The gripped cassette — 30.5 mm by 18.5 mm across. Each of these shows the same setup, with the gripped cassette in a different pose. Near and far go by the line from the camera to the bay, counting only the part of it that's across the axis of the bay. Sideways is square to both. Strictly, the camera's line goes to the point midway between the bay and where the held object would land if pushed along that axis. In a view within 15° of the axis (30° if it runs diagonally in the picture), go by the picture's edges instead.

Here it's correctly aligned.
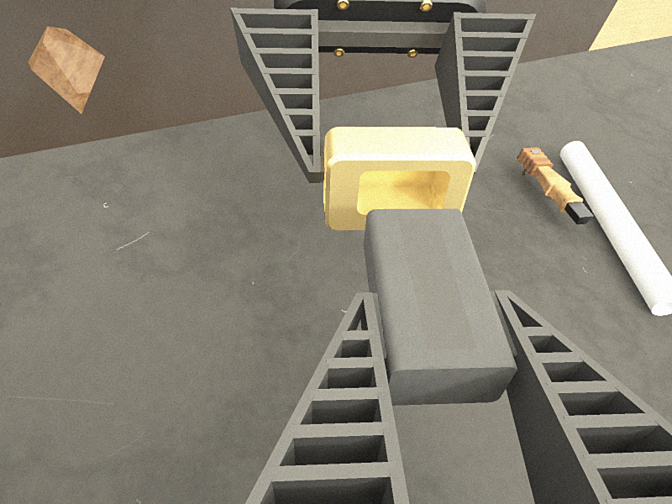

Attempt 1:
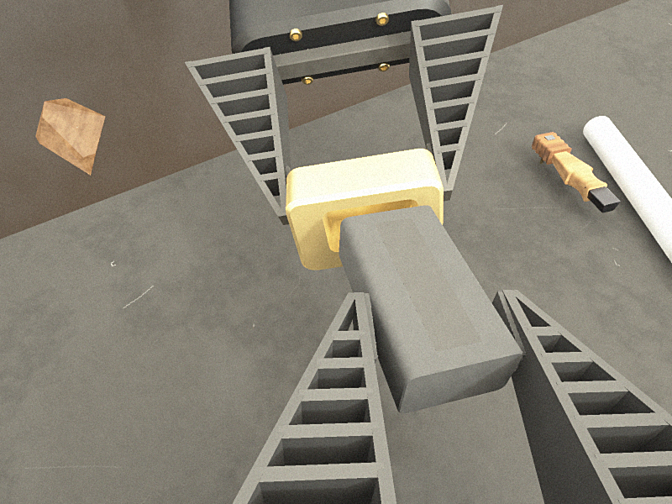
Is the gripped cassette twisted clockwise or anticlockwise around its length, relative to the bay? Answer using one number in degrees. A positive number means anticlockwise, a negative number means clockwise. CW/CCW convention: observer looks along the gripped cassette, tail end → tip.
-11
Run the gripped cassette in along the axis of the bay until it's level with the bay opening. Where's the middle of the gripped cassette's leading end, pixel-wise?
[382, 220]

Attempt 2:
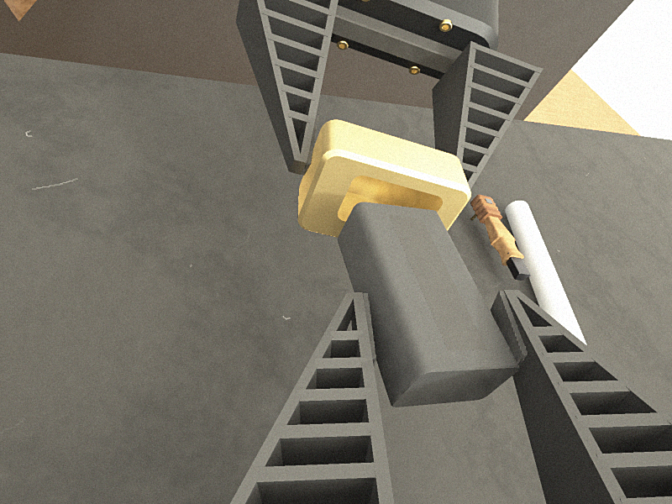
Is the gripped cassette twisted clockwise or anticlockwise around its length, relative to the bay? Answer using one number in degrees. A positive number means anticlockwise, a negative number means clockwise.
-1
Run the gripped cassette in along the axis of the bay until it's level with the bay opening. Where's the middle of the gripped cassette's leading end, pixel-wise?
[385, 213]

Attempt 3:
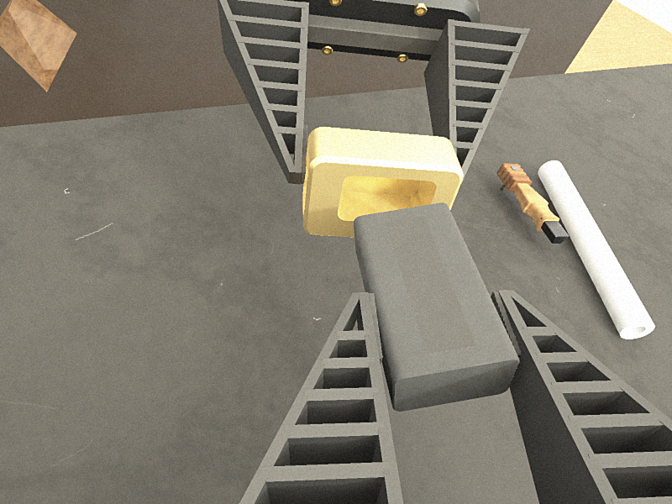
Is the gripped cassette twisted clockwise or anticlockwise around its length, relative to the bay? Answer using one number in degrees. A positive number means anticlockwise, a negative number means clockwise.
12
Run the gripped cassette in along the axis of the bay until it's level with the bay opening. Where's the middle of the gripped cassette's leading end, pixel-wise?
[395, 205]

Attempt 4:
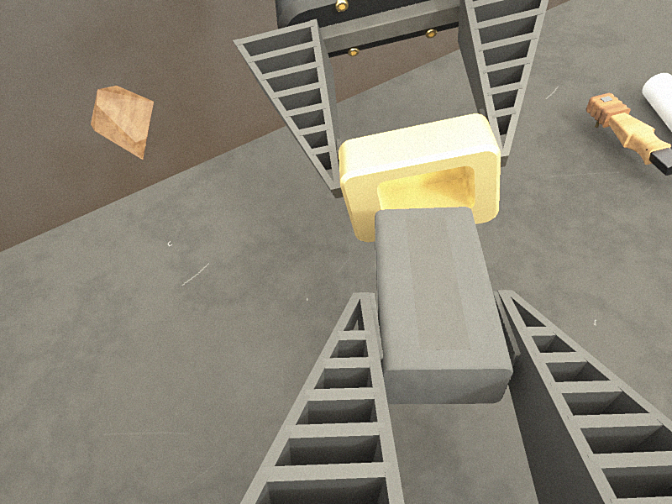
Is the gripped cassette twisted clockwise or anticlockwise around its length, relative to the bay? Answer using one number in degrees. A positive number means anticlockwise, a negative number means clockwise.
-9
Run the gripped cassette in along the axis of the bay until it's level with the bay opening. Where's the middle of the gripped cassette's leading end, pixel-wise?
[417, 206]

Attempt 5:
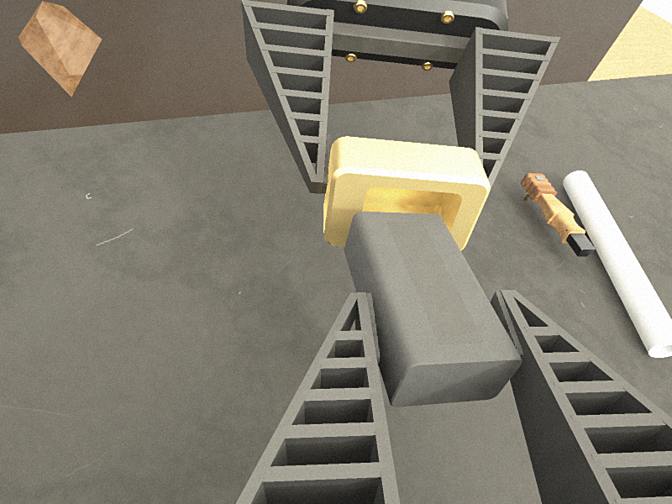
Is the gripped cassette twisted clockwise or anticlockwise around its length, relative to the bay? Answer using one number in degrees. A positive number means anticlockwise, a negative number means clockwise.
-5
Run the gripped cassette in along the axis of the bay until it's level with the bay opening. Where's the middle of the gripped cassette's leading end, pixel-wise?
[390, 221]

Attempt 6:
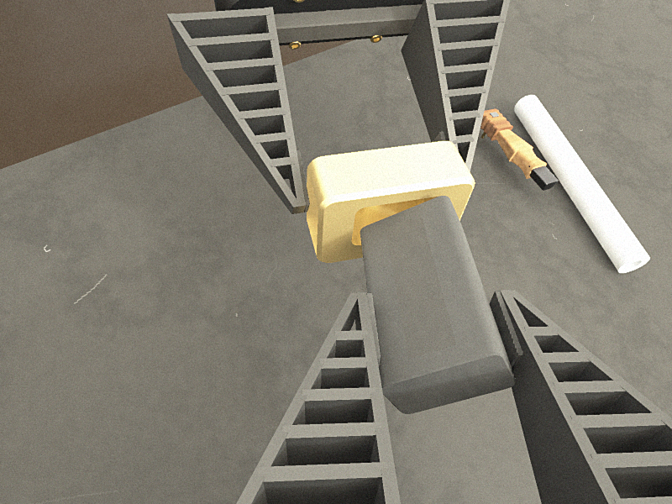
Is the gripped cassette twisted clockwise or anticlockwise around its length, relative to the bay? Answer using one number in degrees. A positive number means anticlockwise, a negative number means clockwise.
29
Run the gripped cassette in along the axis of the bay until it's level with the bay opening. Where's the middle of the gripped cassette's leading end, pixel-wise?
[407, 221]

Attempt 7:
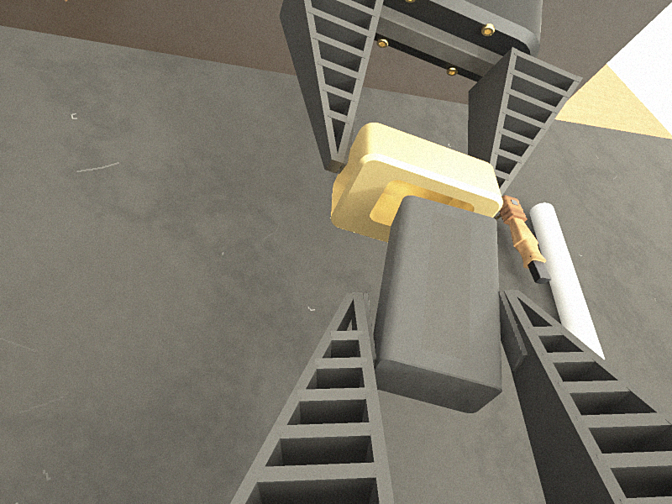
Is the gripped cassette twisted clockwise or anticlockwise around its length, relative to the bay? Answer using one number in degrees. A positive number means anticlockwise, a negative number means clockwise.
10
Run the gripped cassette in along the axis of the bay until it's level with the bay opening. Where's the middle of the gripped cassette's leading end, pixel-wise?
[439, 209]
